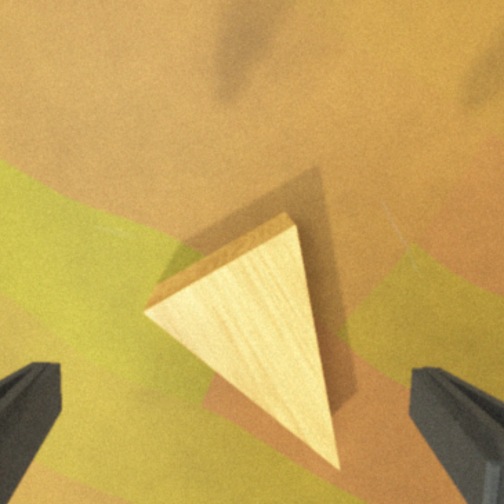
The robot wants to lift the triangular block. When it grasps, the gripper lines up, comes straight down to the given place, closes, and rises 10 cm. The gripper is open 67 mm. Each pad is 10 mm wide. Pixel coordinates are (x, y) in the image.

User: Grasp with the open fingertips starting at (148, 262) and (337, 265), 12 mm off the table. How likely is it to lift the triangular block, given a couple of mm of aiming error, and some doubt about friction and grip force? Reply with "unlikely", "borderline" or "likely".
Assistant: borderline
